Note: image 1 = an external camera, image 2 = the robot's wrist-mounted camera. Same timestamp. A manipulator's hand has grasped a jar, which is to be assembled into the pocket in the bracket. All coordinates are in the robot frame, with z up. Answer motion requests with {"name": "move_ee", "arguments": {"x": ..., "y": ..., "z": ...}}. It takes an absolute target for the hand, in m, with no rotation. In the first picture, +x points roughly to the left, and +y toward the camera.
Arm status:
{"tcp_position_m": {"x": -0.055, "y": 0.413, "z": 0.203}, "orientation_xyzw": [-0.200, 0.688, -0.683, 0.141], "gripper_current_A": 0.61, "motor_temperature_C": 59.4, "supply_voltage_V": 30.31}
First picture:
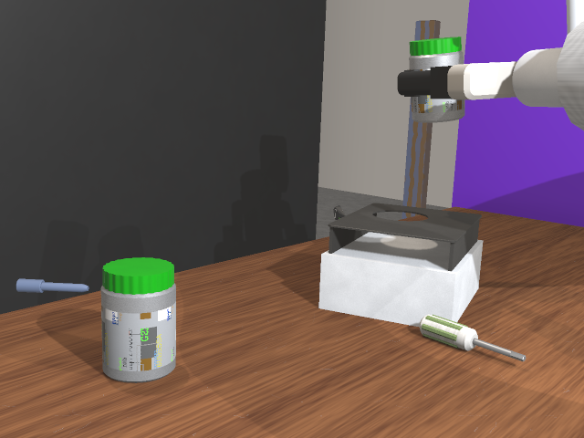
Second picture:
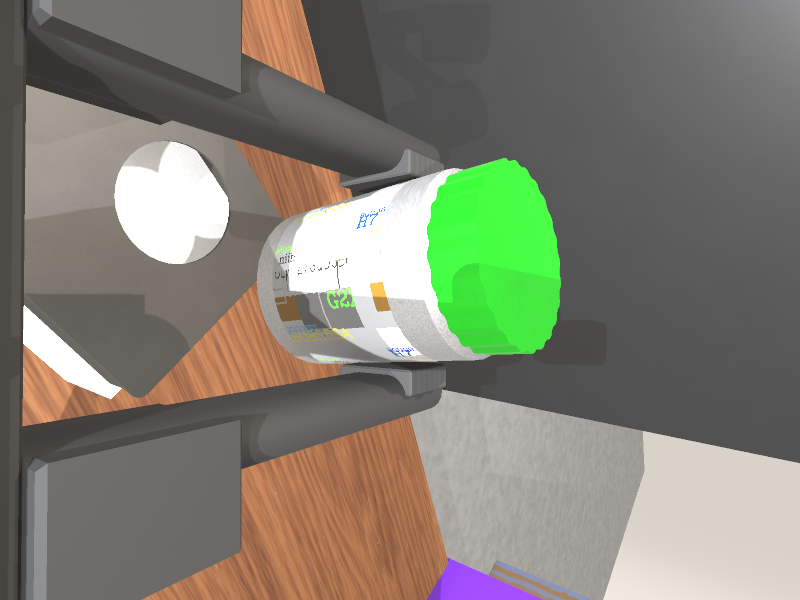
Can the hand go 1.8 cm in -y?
{"name": "move_ee", "arguments": {"x": -0.055, "y": 0.395, "z": 0.203}}
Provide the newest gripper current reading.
0.61 A
